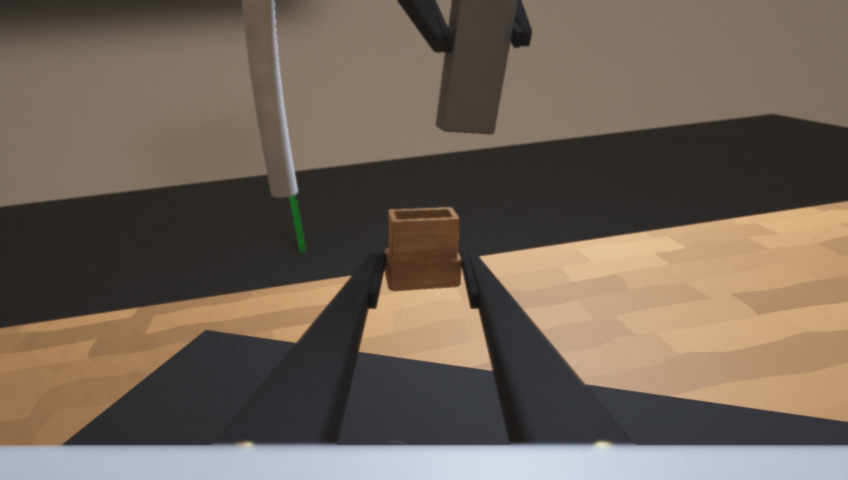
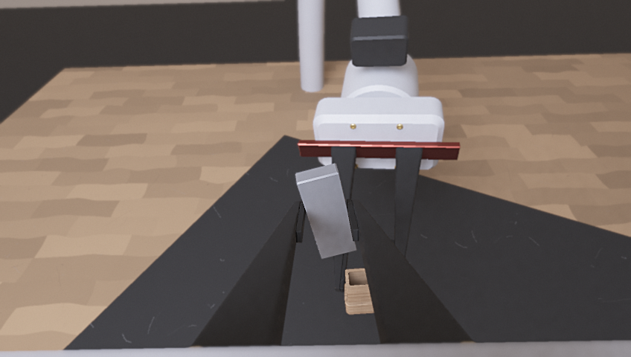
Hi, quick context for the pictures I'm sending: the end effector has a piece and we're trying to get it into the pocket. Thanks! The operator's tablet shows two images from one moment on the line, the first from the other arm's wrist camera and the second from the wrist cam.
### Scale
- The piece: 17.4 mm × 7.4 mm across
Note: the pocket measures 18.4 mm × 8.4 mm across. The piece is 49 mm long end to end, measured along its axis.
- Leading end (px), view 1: [464, 130]
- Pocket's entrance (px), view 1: [423, 214]
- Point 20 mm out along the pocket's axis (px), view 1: [424, 153]
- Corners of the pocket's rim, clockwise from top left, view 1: [393, 211], [448, 208], [453, 217], [396, 219]
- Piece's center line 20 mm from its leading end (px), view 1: [474, 63]
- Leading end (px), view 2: [338, 249]
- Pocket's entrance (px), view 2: [366, 277]
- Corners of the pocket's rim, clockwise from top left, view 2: [348, 272], [382, 269], [384, 283], [349, 285]
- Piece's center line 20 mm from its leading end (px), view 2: [330, 221]
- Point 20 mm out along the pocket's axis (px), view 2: [364, 254]
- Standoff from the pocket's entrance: 26.7 mm
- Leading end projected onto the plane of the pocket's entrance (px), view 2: [341, 280]
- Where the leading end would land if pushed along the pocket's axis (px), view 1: [460, 211]
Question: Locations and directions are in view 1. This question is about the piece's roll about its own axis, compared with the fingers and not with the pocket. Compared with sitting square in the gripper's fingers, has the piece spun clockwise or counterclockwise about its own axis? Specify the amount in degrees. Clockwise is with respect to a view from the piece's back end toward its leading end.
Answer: 8° counterclockwise
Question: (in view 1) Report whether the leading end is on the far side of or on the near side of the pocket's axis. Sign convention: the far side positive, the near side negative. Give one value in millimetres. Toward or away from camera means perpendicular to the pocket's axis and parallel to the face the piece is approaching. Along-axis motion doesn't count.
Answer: 3.5
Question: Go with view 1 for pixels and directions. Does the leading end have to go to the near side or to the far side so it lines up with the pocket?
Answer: Near side
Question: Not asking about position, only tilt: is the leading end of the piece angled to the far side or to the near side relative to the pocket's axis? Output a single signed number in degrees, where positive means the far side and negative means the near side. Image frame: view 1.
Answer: 1
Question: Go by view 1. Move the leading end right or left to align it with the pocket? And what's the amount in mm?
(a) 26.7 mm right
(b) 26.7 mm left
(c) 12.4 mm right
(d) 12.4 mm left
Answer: d
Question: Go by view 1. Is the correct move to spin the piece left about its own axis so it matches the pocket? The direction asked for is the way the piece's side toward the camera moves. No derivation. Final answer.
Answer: Yes
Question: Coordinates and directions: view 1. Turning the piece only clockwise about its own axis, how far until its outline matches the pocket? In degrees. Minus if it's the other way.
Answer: 8
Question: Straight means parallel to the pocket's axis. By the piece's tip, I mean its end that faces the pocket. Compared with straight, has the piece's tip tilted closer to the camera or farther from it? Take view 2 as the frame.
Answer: Closer to the camera.
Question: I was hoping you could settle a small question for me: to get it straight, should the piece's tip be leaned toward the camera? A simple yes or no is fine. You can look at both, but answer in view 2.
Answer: No
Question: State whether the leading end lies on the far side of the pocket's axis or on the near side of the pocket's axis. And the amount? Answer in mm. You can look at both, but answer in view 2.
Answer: 0.9 mm to the near side
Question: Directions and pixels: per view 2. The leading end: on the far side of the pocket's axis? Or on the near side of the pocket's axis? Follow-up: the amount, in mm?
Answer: 0.9 mm to the near side
